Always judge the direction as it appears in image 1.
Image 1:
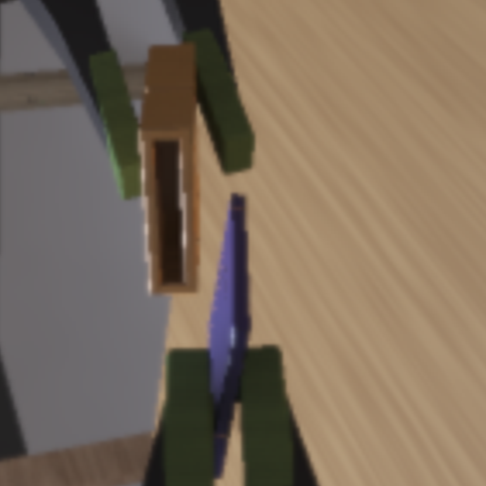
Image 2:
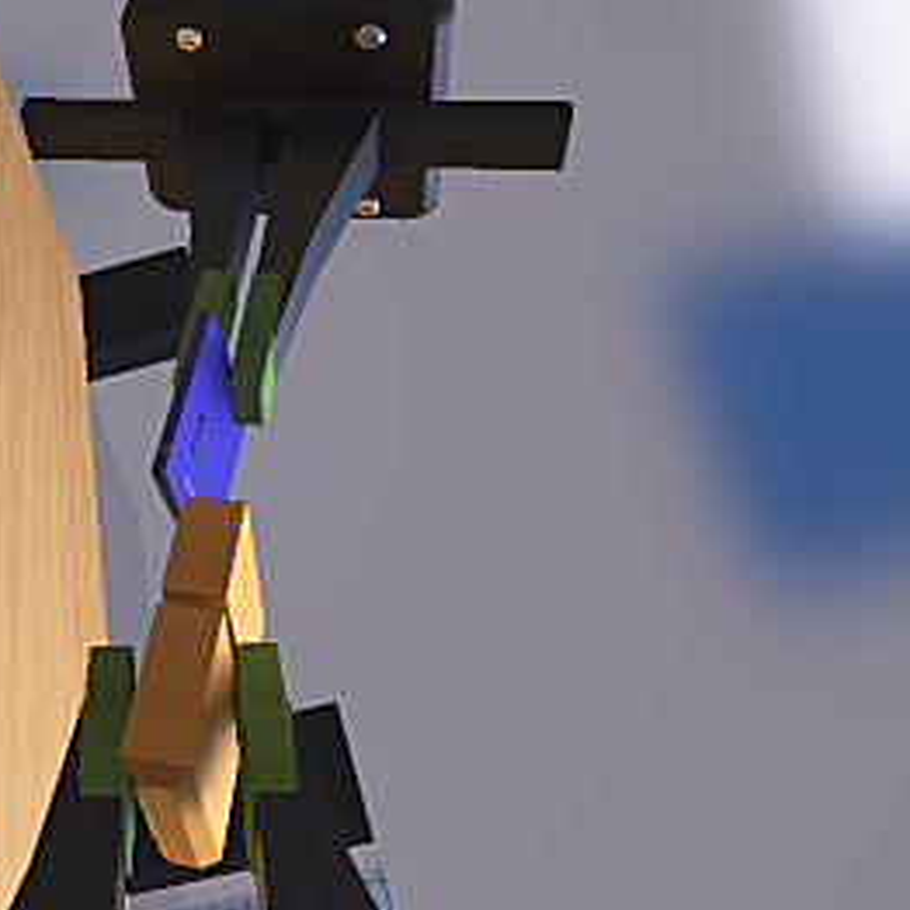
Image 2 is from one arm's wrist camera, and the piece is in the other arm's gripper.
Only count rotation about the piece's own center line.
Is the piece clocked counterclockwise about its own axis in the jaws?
no
